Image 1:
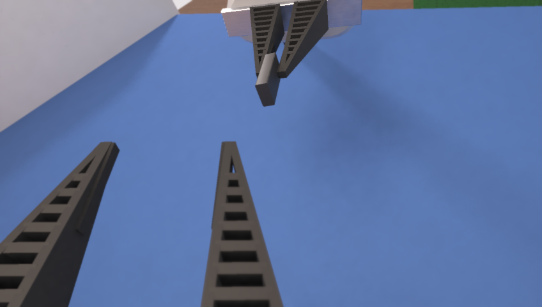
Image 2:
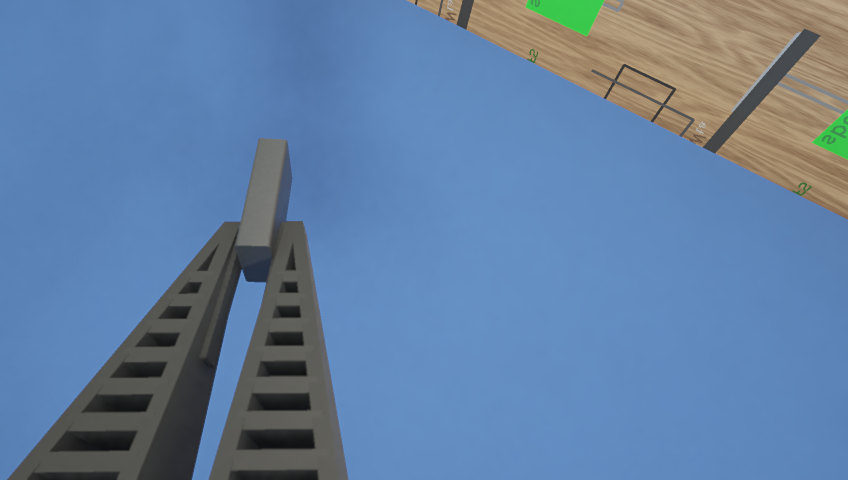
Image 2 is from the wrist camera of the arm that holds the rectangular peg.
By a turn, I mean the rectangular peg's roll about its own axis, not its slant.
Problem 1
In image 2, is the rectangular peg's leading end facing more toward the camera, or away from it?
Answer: Away

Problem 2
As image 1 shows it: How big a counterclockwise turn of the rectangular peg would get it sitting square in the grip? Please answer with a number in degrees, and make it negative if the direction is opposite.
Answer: -7

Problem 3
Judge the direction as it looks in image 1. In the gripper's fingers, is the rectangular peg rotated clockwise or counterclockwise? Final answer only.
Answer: Counterclockwise
